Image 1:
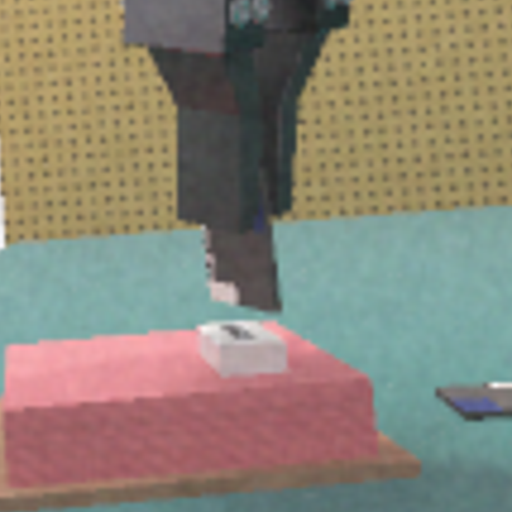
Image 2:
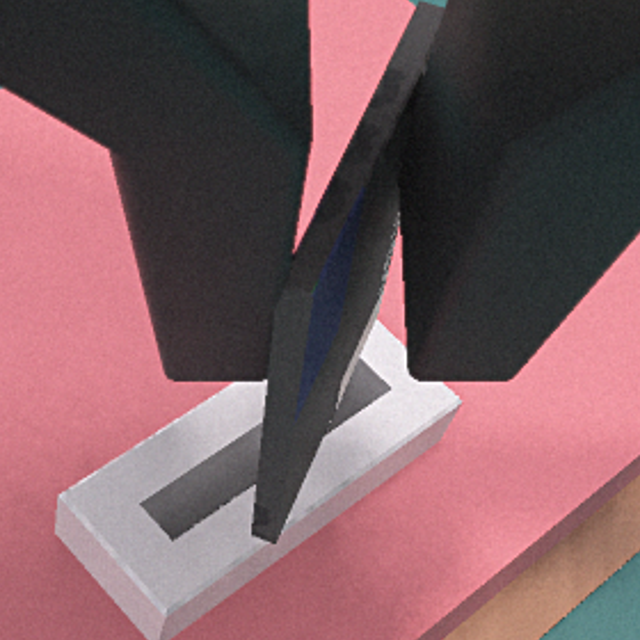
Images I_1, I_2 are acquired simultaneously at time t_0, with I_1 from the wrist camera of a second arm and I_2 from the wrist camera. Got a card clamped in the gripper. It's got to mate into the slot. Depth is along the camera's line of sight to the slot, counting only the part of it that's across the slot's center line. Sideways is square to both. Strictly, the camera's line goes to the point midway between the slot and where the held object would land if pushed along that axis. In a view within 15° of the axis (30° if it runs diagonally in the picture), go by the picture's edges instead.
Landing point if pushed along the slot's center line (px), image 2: [302, 455]

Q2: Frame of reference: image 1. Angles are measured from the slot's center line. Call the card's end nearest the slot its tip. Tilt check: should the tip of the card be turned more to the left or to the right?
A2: left

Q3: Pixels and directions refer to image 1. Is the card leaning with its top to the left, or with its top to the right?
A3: Top to the left
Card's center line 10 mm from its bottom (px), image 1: [240, 262]

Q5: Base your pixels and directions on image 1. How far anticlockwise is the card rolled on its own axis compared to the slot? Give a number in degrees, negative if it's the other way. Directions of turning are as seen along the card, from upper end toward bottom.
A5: 26

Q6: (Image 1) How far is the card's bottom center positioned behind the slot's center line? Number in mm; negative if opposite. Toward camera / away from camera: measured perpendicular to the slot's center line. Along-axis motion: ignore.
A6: 1.9

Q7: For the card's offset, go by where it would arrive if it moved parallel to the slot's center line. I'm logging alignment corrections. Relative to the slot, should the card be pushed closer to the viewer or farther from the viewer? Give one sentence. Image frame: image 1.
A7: It should be pushed closer to the viewer.
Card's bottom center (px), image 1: [245, 305]

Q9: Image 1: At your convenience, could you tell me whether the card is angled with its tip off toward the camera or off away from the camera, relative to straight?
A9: Away

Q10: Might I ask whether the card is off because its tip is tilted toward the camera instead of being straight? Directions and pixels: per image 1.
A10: No
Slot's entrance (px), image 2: [271, 443]

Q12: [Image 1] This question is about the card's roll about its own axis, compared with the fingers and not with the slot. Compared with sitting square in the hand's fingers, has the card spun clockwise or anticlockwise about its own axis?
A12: Clockwise
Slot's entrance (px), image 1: [237, 331]
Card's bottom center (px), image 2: [317, 420]
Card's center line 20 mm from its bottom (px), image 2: [346, 266]
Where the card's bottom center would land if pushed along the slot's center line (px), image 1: [247, 329]
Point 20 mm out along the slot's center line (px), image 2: [326, 294]
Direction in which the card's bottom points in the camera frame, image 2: [0.00, 0.43, 0.90]
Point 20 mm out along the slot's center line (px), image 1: [229, 242]
